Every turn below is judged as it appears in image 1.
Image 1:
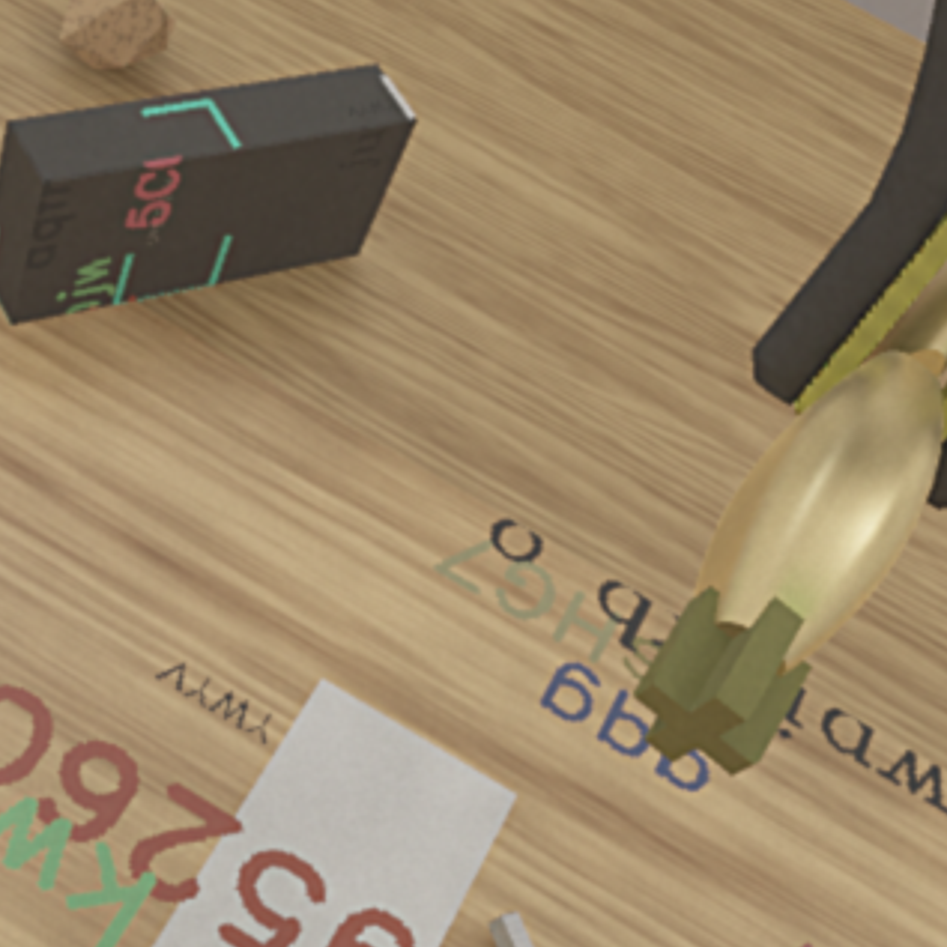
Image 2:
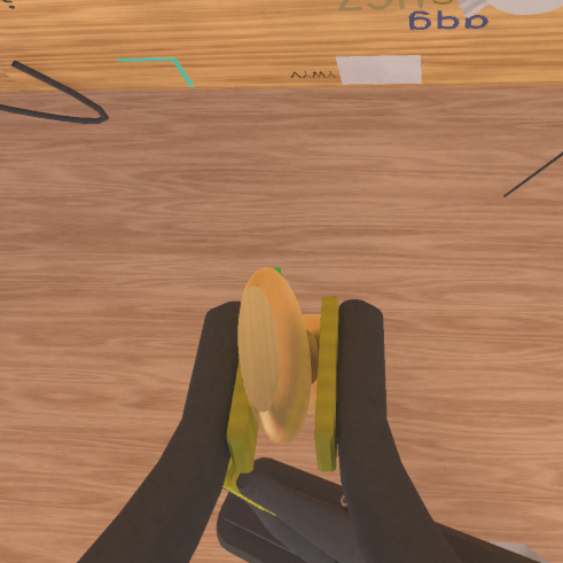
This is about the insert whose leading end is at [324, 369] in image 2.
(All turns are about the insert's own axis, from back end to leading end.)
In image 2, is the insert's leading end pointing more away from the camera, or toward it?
away
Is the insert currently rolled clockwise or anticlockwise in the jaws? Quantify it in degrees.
clockwise, 7°
